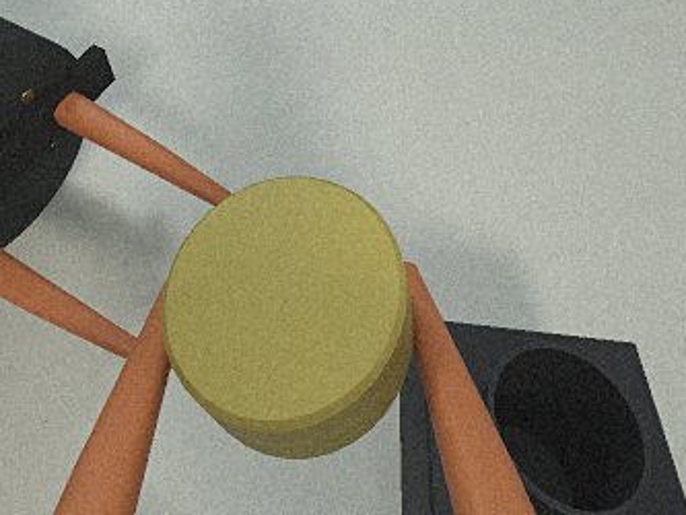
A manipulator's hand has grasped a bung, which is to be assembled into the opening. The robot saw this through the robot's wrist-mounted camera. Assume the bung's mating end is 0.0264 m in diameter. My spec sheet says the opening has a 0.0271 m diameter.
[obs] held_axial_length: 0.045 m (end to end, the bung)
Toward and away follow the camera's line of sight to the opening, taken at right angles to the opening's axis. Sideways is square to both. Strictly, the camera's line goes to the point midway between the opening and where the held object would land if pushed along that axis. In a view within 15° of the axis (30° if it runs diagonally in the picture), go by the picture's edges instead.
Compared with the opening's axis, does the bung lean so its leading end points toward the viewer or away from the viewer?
Away
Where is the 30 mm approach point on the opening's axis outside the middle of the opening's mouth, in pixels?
(620, 353)
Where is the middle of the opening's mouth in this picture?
(566, 422)
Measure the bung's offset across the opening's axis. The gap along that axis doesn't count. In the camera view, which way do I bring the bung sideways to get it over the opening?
To the right
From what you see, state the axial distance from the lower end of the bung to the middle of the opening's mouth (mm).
2.3 mm
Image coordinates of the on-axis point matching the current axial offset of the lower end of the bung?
(570, 417)
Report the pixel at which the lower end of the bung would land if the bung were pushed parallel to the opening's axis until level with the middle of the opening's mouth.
(328, 385)
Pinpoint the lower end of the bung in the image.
(329, 380)
